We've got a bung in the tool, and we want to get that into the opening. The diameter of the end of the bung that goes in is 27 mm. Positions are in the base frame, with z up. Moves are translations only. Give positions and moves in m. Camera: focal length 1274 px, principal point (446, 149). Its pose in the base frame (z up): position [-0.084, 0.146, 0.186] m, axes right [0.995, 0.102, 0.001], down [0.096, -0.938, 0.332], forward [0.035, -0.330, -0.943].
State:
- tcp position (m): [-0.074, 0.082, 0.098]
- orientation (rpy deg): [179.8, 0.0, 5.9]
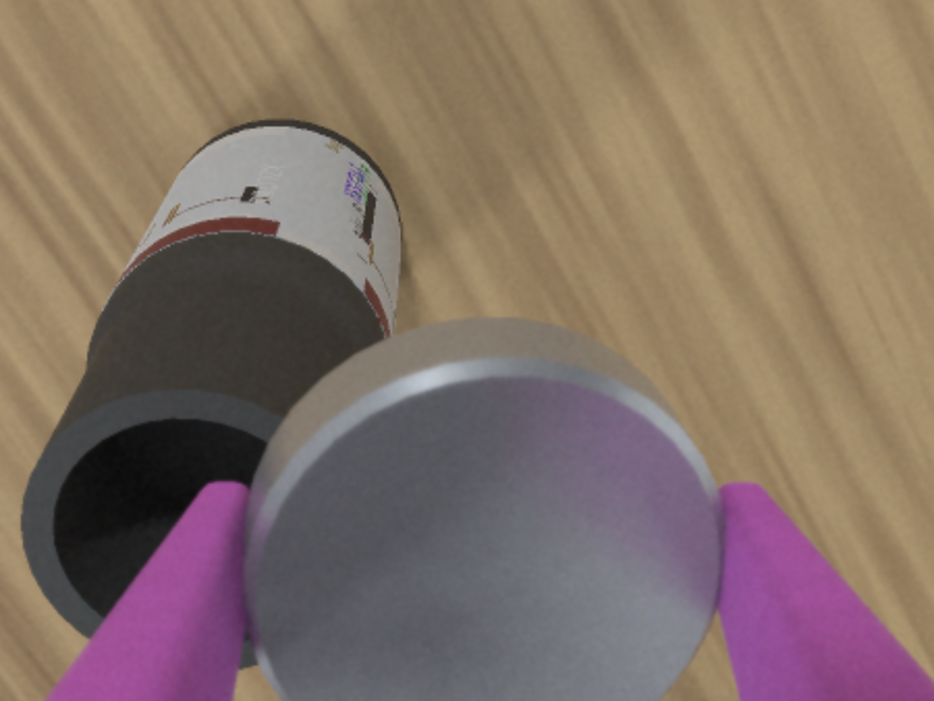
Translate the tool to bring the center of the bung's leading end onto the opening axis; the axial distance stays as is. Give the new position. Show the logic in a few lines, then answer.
Now at [-0.074, 0.082, 0.098]
Move by [-0.024, -0.017, 0.000]
x: -0.074 - 0.024 = -0.098
y: 0.082 - 0.017 = 0.065
z: 0.098 + 0.000 = 0.098
=> [-0.098, 0.065, 0.098]
